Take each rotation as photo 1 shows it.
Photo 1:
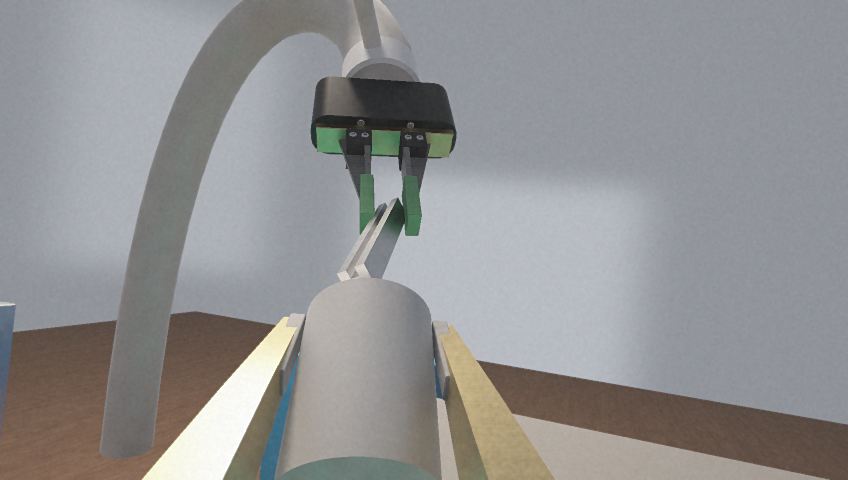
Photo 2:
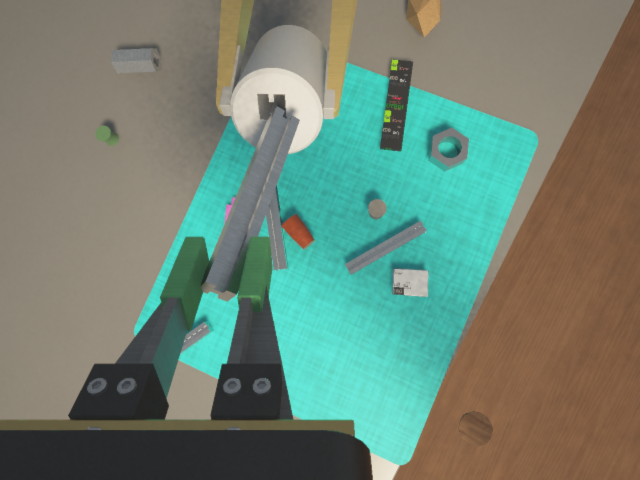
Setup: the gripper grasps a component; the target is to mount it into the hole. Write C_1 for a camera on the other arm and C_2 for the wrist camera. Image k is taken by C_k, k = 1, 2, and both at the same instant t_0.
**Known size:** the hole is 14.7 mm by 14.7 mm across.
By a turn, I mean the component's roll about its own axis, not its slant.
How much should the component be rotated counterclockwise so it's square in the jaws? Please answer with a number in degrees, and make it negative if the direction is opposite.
-29
